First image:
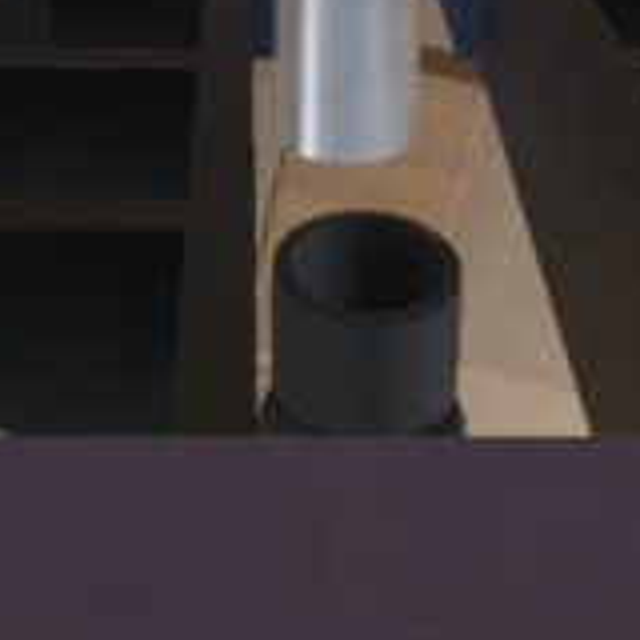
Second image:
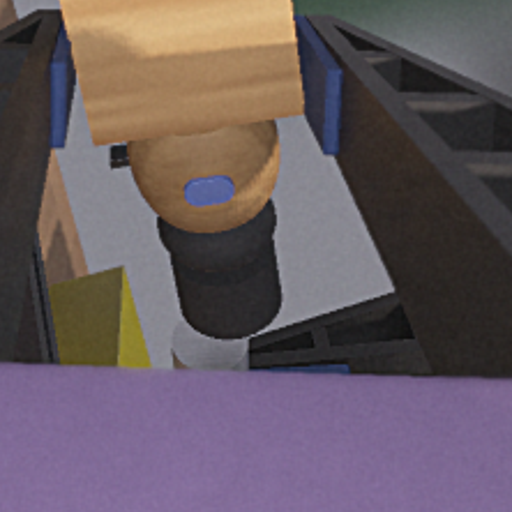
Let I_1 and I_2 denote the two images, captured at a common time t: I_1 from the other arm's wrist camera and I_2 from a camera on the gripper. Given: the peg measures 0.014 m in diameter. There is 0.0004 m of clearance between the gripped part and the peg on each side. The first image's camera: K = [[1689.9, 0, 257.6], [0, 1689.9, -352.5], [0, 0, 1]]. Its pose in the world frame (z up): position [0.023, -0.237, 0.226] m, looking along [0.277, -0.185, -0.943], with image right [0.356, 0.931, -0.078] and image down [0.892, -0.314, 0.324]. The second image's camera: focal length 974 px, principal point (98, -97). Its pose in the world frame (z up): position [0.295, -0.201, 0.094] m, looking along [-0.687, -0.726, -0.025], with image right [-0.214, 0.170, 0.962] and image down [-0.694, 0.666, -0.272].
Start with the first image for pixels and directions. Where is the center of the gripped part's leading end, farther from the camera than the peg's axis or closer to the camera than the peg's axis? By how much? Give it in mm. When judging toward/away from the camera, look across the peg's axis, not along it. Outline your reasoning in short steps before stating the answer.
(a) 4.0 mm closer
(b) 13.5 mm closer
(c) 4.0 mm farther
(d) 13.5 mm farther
The first image: leading end at (366, 263), peg at (344, 128)
The second image: leading end at (230, 299), peg at (209, 340)
Let g be the gap along the axis, d the offset away from the first image's camera, and s the offset to the right in the first image
s ≈ 2.3 mm
In the first image it looks 12.2 mm out along the axis: 0.91 g - 0.42 d = 12.2
In the second image it looks 4.2 mm across the axis (right is positive): -0.99 d + 0.12 s = 4.2
Solving: g = 11.6 mm, d = -4.0 mm
Answer: a

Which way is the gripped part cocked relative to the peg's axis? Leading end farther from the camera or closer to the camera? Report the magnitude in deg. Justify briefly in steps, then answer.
Leading end at (366, 263)
10 mm back along its center line: (364, 354)
If it were straight, that would be at (365, 360)
The difference has a component of 5.9 px farther from the camera
At about 5.94 px/mm, that's 5.9 / 5.94 = 1.0 mm
Its tail end leans asin(1.0 / 10) = 6° that way, so its leading end points closer to the camera
Answer: 6 degrees closer

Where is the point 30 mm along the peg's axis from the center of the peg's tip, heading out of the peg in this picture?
(341, 415)

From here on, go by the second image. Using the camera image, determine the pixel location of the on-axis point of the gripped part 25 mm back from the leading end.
(210, 187)

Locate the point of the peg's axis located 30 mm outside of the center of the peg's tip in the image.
(201, 210)

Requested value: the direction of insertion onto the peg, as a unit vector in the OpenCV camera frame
[0.09, 0.92, 0.39]

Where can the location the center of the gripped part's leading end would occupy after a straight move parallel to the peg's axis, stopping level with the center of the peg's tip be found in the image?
(233, 348)

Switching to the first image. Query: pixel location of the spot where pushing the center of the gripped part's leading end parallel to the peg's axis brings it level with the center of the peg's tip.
(368, 147)
